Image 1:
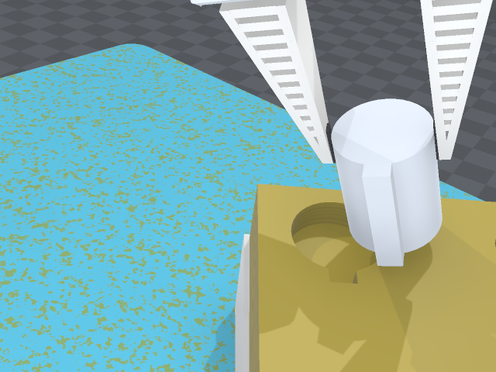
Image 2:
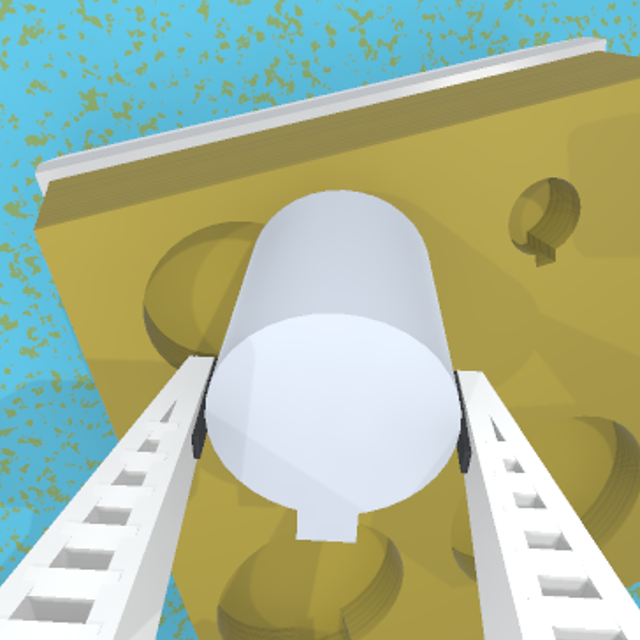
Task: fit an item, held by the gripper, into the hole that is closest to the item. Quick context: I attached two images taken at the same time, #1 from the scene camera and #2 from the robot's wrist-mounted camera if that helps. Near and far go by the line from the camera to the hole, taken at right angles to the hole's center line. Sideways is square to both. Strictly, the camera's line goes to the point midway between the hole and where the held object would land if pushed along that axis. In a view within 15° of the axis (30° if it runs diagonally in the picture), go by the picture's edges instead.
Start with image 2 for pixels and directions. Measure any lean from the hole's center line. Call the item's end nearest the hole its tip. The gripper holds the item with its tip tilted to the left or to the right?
The tip is tilted to the right.
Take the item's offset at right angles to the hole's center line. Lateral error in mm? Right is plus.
24.7 mm
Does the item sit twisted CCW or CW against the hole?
It sits twisted 11.7° CW.
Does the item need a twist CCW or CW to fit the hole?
It needs an 11.7° twist CCW.
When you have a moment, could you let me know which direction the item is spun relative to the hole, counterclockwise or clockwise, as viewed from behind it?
Clockwise
